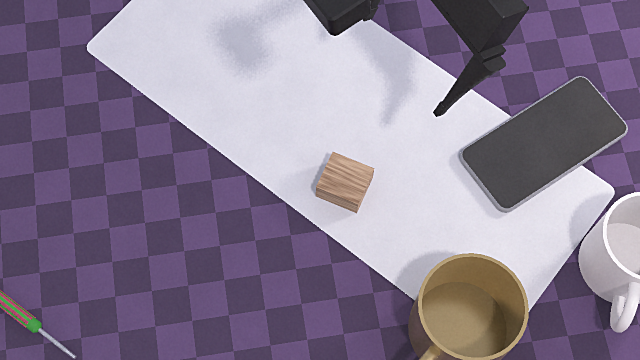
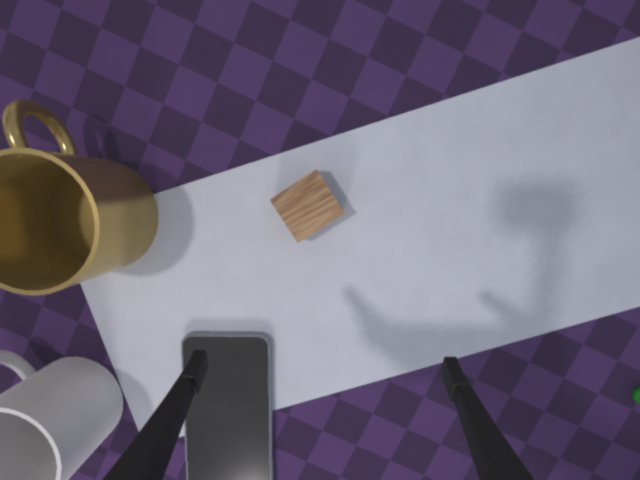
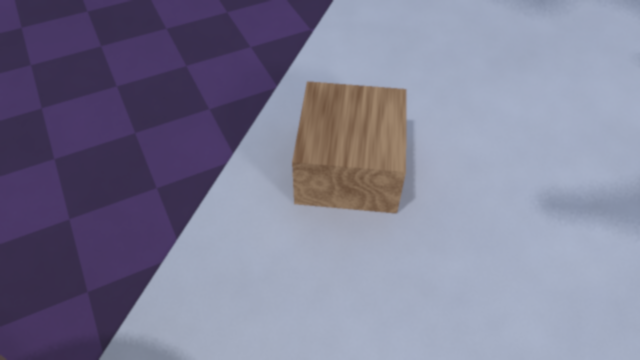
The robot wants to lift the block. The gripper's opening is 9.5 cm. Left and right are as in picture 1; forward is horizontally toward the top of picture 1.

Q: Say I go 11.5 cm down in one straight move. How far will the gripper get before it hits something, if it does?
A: All the way
